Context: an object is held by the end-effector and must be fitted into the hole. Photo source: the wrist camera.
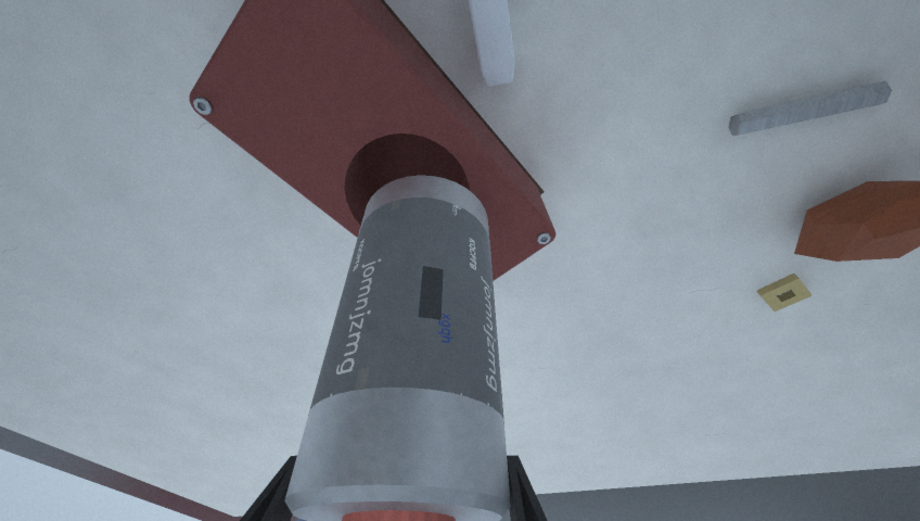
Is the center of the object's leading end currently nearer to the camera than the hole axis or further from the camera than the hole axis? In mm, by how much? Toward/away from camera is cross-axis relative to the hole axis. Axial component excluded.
further, 3.8 mm
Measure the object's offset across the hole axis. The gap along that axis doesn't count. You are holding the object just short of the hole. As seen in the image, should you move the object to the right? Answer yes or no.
No
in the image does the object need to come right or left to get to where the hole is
left
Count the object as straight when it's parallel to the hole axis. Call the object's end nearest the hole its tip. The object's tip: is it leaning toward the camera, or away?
toward
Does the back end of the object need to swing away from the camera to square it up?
No
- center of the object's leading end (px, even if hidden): [427, 224]
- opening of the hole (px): [407, 196]
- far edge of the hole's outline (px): [399, 246]
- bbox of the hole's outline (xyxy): [344, 133, 469, 248]
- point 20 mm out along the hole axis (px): [401, 222]
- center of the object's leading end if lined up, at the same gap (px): [404, 210]
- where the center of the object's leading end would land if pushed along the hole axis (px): [429, 209]
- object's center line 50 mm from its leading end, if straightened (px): [413, 318]
